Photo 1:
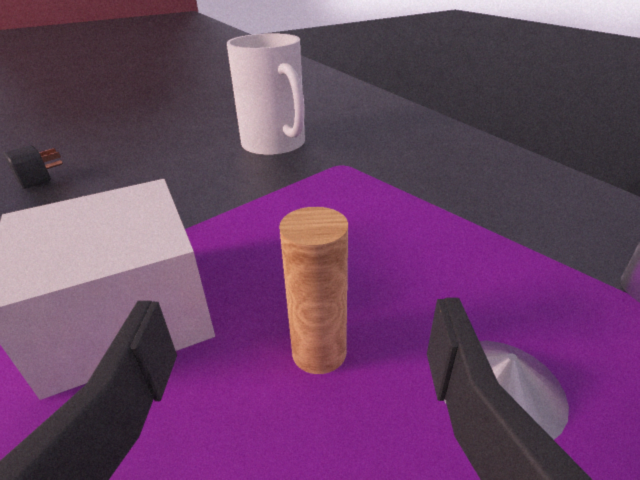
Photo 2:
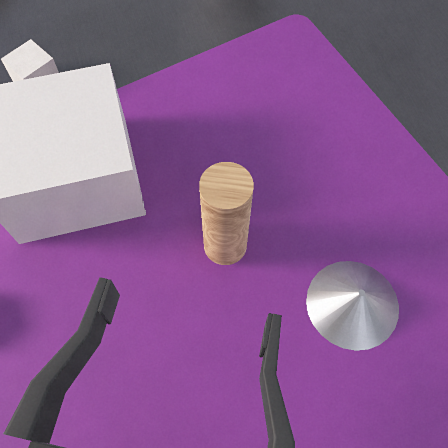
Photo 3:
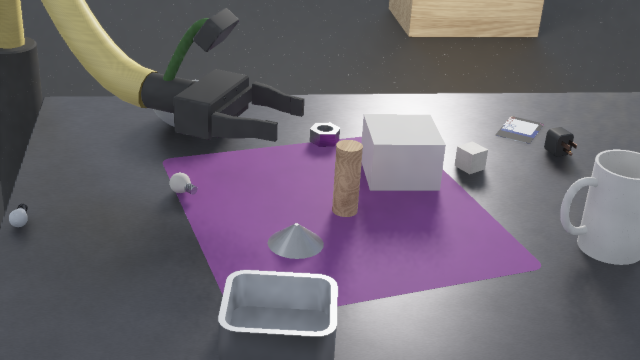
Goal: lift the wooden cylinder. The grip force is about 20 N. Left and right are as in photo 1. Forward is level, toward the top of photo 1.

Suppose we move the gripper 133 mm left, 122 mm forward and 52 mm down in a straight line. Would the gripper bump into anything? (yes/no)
yes
